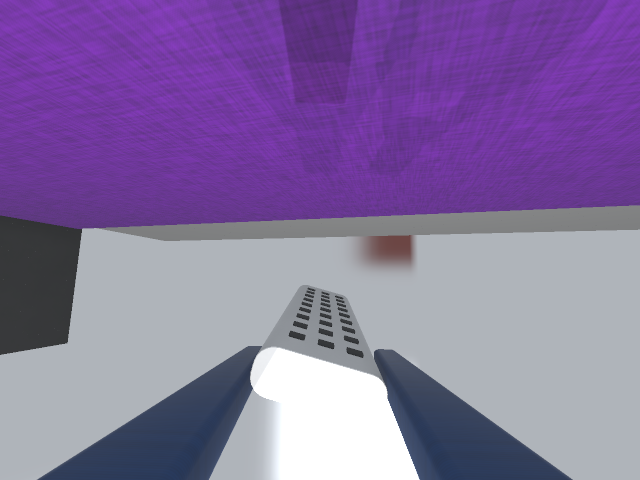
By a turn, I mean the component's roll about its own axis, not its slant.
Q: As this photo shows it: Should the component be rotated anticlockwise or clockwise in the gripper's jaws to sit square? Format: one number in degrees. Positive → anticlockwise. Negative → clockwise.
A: +14.8
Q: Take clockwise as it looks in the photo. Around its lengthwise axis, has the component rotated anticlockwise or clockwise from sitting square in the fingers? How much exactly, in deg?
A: 14.8° clockwise
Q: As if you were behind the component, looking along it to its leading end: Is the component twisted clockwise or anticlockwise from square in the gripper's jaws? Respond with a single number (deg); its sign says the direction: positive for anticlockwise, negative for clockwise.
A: -14.8
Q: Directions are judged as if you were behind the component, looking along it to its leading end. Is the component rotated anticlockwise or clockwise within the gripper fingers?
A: Clockwise
